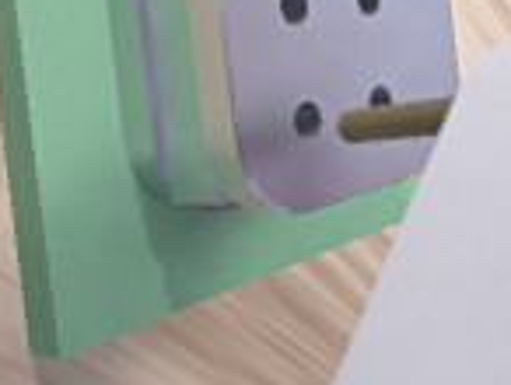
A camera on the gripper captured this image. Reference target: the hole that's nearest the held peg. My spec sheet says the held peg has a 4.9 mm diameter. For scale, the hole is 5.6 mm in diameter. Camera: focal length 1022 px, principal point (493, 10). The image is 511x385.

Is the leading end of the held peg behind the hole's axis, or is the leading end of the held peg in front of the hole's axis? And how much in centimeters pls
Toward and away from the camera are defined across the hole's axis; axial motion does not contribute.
0.09 cm behind
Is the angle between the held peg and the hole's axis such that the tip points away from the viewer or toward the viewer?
away
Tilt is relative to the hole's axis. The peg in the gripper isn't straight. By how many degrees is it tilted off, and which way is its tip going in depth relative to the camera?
10°, tip away from the camera
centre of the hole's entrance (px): (307, 120)
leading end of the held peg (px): (351, 126)
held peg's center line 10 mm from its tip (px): (396, 121)
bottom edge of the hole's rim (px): (308, 139)
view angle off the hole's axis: 46°
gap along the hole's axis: 0.77 cm
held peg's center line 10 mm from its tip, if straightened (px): (405, 124)
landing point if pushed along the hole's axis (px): (312, 127)
